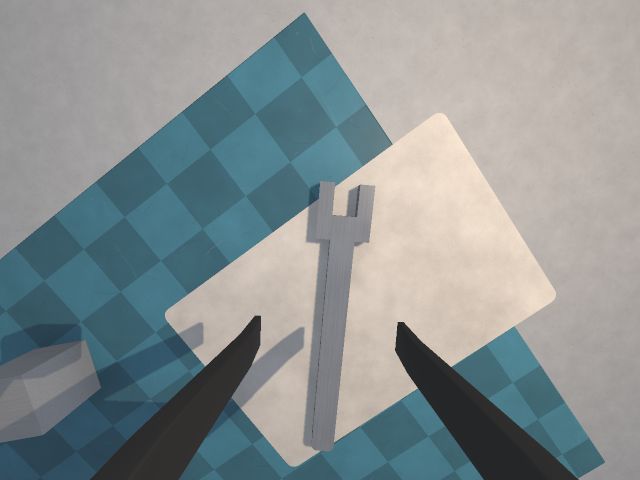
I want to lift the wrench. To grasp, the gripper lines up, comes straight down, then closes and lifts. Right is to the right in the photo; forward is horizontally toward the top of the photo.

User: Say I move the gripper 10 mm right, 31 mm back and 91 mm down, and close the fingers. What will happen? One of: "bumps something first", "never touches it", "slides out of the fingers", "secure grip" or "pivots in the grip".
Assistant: secure grip

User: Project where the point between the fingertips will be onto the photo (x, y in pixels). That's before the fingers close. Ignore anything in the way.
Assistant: (335, 318)

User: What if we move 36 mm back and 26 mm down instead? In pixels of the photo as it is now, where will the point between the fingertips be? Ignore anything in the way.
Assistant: (327, 360)

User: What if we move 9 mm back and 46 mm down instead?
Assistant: (326, 316)
